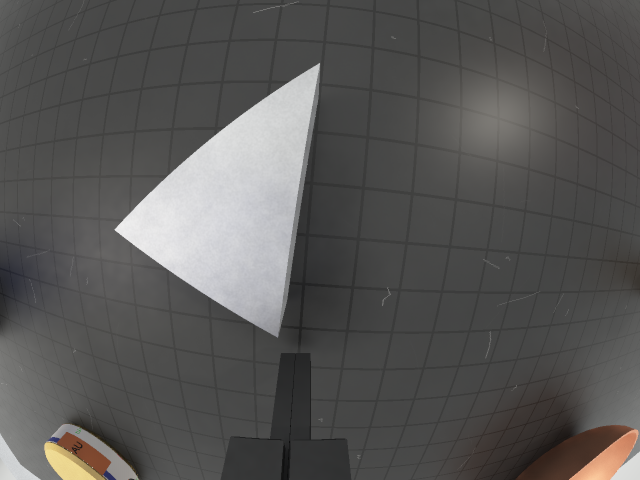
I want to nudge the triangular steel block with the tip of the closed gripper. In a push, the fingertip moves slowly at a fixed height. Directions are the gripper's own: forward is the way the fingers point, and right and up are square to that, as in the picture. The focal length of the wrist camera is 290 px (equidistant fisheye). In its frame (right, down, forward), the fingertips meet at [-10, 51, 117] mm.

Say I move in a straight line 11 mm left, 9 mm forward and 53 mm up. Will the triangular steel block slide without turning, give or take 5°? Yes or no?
No

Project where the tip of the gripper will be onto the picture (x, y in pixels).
[262, 236]
